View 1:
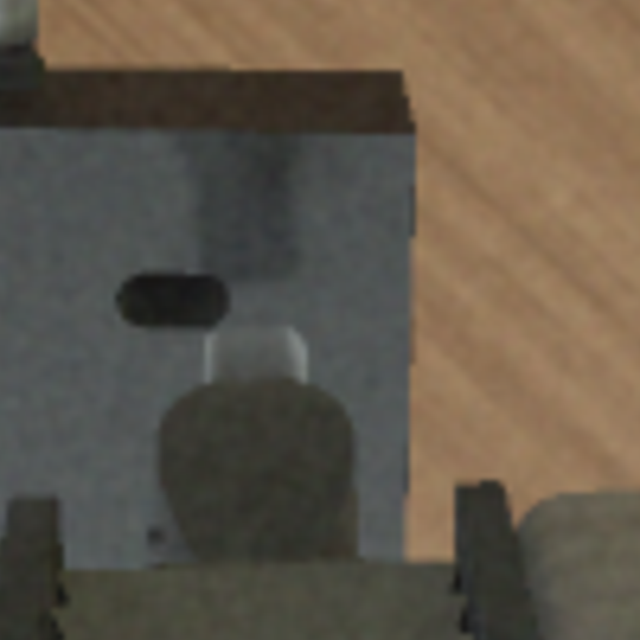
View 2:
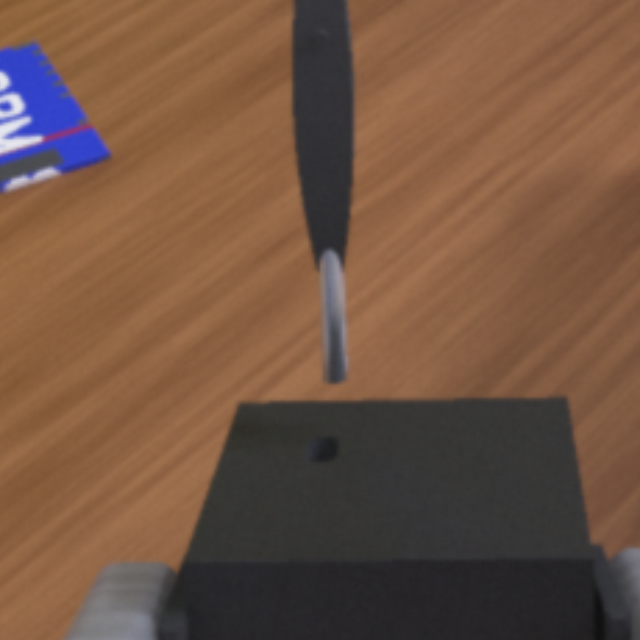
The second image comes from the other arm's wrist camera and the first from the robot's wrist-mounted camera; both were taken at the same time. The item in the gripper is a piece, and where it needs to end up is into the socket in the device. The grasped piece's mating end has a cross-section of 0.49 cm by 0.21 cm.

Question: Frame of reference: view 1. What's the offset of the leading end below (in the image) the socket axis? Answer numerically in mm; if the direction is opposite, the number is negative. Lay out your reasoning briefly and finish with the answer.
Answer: Leading end at [252, 349], socket at [173, 300]
Gap along the axis ≈ 5.2 mm
Pushed straight in, it lands at [251, 321]
Its miss has a component of 21.3 px down in the image
Scale that way ≈ 20.08 px/mm
Offset = 21.3 / 20.08 = 1.1 mm
Answer: 1.1
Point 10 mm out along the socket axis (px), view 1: [171, 354]
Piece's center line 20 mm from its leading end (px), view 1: [256, 469]
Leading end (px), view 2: [335, 374]
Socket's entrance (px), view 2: [322, 449]
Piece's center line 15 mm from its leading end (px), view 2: [328, 203]
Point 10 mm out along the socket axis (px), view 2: [317, 335]
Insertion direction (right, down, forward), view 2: [0.02, 0.97, 0.25]
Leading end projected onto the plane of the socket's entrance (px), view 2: [337, 432]

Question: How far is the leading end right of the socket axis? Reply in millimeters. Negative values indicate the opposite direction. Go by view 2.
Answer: 1.3

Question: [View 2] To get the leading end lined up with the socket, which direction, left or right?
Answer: Left
